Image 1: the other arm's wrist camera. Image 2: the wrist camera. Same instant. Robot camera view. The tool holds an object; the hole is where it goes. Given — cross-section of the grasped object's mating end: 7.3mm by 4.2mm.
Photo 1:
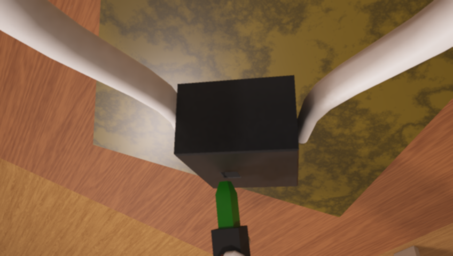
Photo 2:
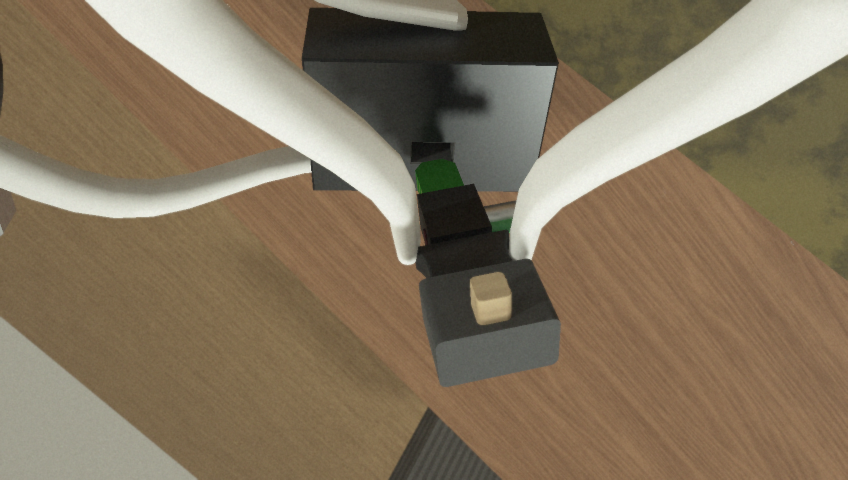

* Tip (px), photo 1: (225, 181)
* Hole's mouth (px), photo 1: (230, 175)
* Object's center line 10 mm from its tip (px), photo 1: (228, 217)
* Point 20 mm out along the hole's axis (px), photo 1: (230, 249)
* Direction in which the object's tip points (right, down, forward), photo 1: [-0.10, -0.97, 0.21]
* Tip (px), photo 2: (432, 165)
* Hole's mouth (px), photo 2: (432, 153)
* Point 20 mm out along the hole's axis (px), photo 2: (438, 227)
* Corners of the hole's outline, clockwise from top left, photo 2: (411, 142), (454, 143), (452, 163), (411, 162)
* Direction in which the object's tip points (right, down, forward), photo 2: [-0.19, -0.64, 0.75]
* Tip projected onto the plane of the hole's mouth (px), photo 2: (431, 159)
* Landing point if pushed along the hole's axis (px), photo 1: (225, 175)
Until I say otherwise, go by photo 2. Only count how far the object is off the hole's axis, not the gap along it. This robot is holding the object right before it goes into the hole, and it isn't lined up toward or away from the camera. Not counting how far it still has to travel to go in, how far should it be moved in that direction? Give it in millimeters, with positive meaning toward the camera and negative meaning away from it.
+1.5 mm
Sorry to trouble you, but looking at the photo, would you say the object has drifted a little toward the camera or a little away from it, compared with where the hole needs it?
away
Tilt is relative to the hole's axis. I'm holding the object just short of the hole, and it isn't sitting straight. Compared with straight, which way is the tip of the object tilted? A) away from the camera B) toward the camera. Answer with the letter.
A
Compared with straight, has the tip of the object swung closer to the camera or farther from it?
farther
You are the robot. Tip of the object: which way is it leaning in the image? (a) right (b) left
b
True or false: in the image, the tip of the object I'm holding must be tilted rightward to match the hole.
True
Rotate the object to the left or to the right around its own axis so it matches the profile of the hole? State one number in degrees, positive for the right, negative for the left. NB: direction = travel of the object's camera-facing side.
7
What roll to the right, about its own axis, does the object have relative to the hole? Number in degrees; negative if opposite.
-7
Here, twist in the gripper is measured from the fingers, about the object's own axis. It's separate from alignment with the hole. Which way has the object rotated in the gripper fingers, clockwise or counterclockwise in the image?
Counterclockwise
